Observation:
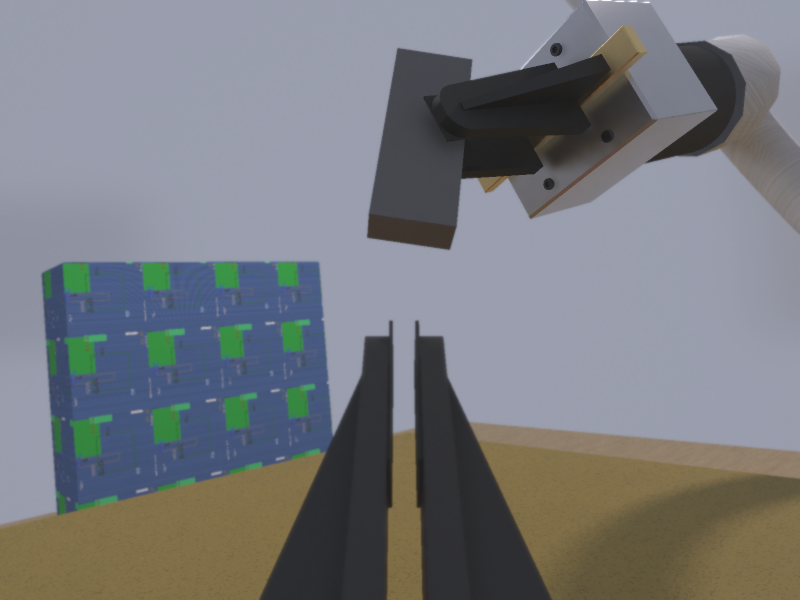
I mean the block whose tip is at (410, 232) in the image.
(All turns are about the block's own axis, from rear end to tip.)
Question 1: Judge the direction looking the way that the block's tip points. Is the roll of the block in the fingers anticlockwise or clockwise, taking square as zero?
clockwise
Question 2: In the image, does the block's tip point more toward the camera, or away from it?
toward
